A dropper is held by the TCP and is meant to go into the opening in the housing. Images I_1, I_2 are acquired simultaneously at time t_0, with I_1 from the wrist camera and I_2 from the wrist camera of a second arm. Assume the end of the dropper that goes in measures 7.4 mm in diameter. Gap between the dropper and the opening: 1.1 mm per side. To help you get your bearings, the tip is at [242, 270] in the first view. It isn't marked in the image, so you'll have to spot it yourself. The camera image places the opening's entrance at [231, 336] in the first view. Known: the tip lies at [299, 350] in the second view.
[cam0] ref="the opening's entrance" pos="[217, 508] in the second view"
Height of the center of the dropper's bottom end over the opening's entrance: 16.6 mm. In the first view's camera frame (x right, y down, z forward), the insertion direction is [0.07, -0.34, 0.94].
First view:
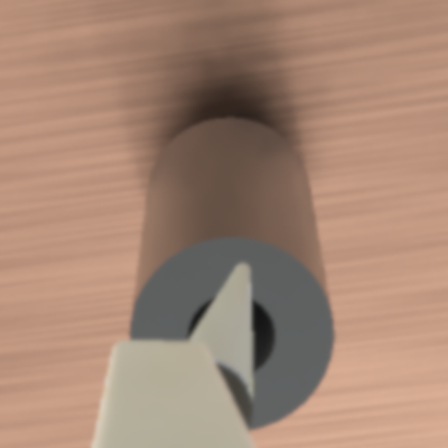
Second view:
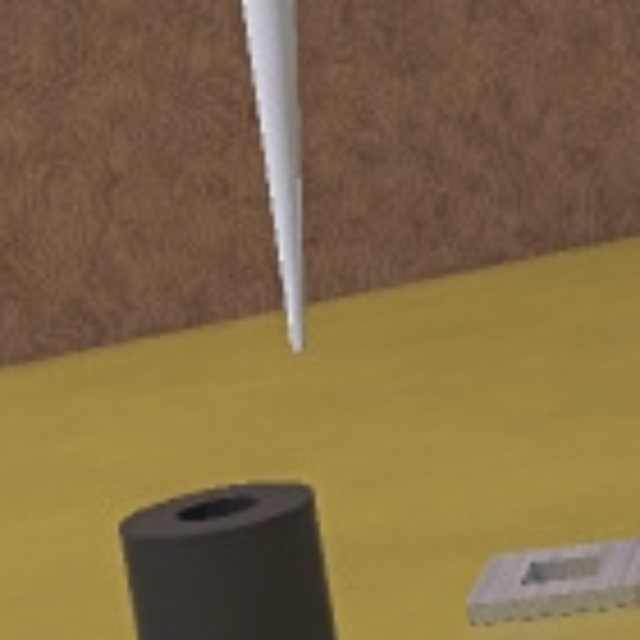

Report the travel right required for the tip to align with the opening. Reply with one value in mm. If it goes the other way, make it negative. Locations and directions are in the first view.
-1.4
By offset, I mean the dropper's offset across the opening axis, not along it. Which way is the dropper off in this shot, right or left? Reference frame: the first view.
It's off to the right.
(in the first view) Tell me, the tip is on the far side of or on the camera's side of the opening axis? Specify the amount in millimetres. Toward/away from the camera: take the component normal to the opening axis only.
12.2 mm to the camera's side
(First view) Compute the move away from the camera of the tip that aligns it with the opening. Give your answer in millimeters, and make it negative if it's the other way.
12.2
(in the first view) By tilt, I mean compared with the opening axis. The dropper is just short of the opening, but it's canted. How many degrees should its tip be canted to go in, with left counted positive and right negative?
+4°
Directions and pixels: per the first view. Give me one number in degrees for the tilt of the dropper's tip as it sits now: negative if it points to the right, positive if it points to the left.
-4°
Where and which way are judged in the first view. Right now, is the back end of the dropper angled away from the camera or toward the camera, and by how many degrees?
Toward the camera, 5 degrees
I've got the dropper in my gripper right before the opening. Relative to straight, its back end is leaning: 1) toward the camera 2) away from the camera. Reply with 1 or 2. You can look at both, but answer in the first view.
1
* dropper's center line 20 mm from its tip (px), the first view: [230, 312]
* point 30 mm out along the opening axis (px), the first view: [233, 431]
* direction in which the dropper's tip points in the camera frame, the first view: [0.14, -0.26, 0.96]
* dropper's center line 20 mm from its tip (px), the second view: [284, 181]
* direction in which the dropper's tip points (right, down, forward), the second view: [0.08, 1.00, 0.02]
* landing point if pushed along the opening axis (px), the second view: [321, 485]
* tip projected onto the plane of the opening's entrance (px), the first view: [240, 228]
